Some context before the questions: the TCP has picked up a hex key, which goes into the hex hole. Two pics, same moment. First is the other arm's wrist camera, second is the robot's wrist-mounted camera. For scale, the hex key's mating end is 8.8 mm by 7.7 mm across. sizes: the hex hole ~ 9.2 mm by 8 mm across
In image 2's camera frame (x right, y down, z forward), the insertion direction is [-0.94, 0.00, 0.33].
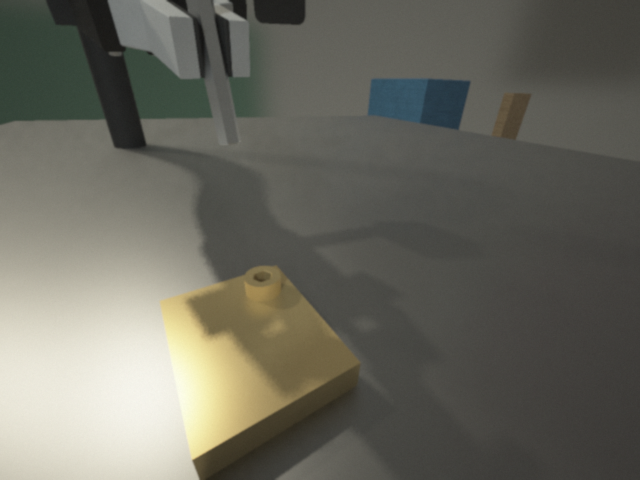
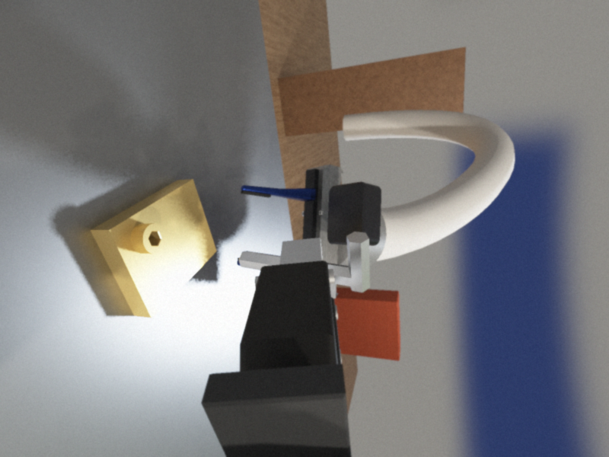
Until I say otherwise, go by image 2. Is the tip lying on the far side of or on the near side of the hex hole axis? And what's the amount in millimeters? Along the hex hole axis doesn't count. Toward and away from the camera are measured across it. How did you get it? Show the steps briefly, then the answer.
Image 2: tip at (243, 258), hex hole at (155, 238)
Image 1: tip at (230, 143), hex hole at (262, 275)
Let g be the gap along the axis, d the offset away from image 2's camera, and s the offset downward in image 2
s ≈ 9.5 mm
In image 2 it looks 38.9 mm out along the axis: 0.72 g + 0.69 d - 0.02 s = 38.9
In image 1 it looks 53.2 mm out along the axis: 0.81 g - 0.57 d + 0.13 s = 53.2
Solving: g = 60.0 mm, d = -5.9 mm
Answer: 5.9 mm to the near side

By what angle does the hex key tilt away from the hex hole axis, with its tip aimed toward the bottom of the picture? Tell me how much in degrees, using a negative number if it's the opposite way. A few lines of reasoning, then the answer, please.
Tip at (243, 258)
50 mm back along its center line: (342, 274)
If it were straight, that would be at (345, 261)
The difference has a component of 12.8 px toward the bottom of the picture
At about 2.35 px/mm, that's 12.8 / 2.35 = 5.4 mm
Its back end leans asin(5.4 / 50) = 6° that way, so its tip points toward the top of the picture
Answer: -6

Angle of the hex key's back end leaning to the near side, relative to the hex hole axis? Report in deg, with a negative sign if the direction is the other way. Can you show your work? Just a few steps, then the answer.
If it were straight, the hex key would be seen about 60° from end-on
It's seen about 58° from end-on
Its back end leans 60 - 58 = 2° to the near side, so its tip points to the far side
Answer: 2

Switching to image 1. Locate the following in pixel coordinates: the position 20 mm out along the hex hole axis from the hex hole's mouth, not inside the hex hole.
(259, 239)

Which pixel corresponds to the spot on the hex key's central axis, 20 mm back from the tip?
(218, 86)

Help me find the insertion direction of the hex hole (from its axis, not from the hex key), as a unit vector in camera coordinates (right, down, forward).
[-0.03, 0.88, 0.48]

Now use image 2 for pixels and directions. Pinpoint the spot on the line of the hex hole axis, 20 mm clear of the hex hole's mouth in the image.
(184, 238)

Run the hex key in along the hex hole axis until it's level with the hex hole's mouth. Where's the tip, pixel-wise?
(146, 255)

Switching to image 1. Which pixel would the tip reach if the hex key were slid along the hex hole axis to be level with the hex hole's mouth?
(245, 268)

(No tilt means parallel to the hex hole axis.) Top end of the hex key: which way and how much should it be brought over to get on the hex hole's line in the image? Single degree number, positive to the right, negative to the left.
5°

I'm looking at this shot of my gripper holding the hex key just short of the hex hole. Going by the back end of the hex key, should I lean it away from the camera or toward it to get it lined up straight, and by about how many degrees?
Toward the camera, 4°
